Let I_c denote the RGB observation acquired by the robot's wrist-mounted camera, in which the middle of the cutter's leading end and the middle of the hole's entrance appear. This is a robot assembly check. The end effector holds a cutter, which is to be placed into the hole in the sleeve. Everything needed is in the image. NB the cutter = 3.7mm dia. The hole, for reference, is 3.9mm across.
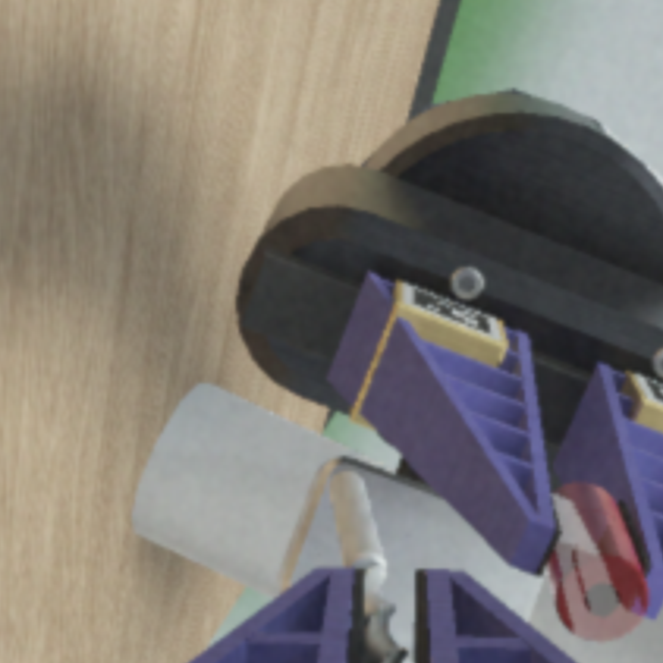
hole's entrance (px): [602, 600]
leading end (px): [346, 487]
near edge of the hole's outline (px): [600, 583]
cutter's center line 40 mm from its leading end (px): [382, 642]
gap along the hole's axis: 3 mm
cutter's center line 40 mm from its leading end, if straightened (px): [329, 642]
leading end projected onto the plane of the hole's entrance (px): [347, 477]
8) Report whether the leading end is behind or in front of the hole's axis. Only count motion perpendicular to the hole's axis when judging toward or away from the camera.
in front
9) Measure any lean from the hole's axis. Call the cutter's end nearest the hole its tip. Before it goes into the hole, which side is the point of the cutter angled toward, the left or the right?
It's angled toward the left.
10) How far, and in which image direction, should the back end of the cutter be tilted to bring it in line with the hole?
6° to the left
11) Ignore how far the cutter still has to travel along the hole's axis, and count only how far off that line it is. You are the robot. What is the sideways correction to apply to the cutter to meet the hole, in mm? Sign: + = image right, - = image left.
+25 mm
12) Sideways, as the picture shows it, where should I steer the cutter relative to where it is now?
Further right
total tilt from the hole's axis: 6°
